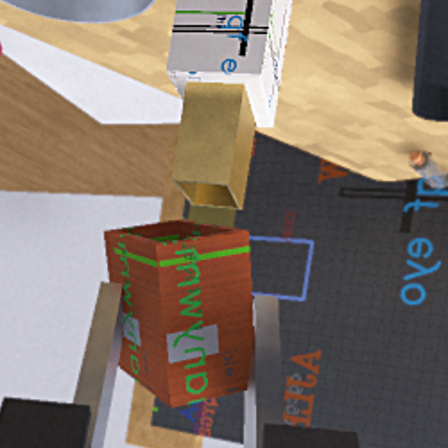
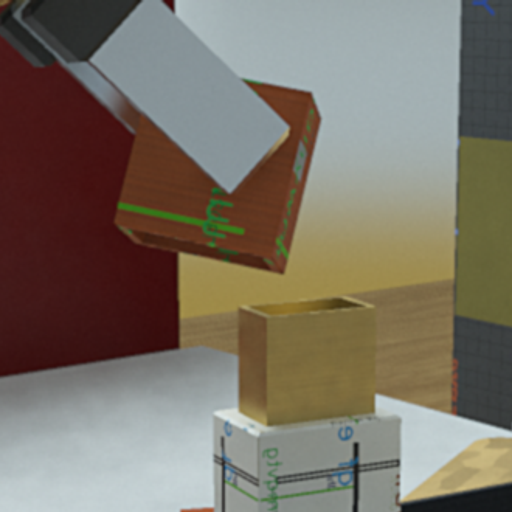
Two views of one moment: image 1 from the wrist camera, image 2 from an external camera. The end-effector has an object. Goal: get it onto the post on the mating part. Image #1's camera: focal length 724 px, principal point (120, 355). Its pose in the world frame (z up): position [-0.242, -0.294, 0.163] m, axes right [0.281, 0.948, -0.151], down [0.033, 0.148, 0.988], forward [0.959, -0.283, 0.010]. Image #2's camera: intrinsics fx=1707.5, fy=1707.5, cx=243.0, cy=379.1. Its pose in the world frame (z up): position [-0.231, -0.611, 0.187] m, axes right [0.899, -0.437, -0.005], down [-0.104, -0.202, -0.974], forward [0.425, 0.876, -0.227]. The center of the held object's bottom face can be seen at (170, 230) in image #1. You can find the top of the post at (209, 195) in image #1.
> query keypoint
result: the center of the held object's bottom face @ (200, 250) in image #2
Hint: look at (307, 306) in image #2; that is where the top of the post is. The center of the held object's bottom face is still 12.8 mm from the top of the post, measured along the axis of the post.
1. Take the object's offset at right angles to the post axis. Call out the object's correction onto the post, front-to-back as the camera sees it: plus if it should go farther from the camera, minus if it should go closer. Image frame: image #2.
+12 mm
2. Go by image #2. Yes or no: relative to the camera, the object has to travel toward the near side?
No
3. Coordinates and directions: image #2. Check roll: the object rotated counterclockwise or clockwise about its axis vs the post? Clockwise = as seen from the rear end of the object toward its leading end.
clockwise
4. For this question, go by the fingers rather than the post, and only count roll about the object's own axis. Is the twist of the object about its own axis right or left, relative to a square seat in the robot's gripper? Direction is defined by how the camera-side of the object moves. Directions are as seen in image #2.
left
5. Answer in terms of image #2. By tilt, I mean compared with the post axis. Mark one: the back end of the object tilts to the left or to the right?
right
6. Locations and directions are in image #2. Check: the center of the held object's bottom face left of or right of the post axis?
left
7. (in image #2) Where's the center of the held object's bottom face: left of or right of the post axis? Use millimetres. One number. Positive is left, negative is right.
20
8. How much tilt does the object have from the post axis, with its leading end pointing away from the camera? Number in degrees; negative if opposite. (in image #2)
-17.7
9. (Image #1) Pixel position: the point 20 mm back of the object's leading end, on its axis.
(179, 328)
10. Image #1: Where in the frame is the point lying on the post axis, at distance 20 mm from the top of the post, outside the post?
(195, 282)
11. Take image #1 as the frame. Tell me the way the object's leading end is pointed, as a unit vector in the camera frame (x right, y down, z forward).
[-0.11, -0.95, -0.29]
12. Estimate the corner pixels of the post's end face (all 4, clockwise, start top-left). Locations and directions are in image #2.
(237, 306), (344, 296), (376, 306), (266, 317)
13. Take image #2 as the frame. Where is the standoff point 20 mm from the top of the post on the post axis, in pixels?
(307, 202)
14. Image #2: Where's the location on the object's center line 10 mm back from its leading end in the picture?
(213, 197)
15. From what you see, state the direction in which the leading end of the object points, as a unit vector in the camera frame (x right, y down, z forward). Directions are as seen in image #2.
[-0.23, 0.97, -0.08]
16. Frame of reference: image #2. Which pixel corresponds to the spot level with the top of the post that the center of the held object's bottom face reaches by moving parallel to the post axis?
(201, 318)
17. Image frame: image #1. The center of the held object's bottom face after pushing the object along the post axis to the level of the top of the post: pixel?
(180, 165)
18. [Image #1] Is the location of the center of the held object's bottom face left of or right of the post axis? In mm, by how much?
7 mm left
